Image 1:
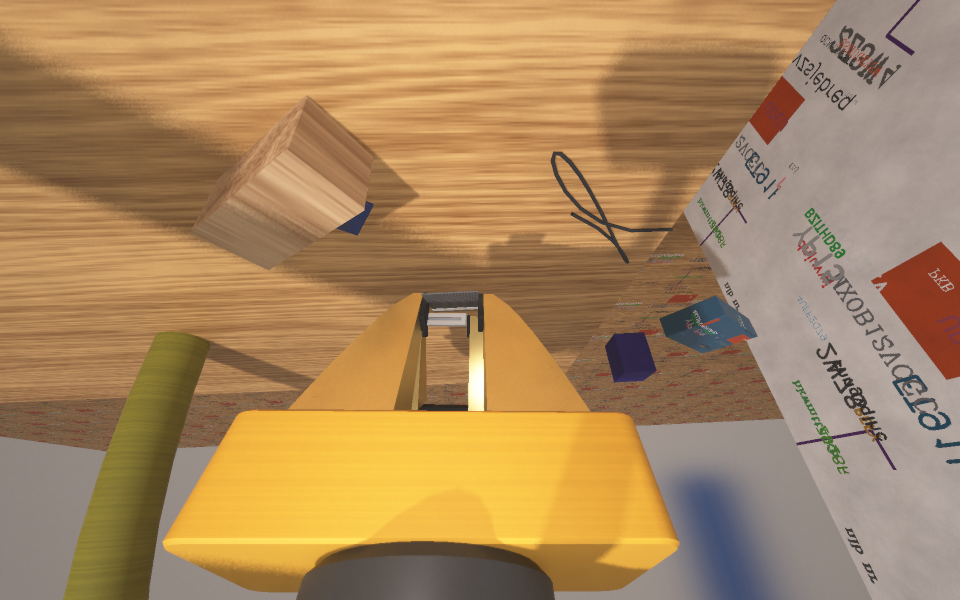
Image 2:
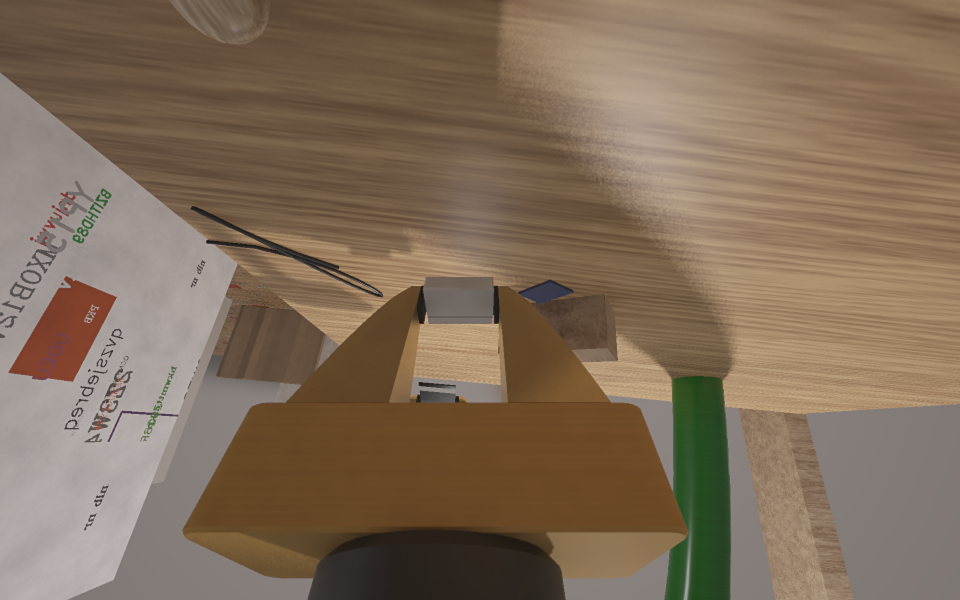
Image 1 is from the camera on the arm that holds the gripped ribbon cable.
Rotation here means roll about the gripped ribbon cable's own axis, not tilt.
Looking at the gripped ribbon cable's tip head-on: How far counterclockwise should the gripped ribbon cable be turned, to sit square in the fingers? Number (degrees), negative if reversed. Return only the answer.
3

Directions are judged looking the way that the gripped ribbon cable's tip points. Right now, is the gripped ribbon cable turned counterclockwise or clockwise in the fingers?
Counterclockwise

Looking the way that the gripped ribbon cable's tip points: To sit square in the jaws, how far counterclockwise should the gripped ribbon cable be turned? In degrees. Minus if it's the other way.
-3
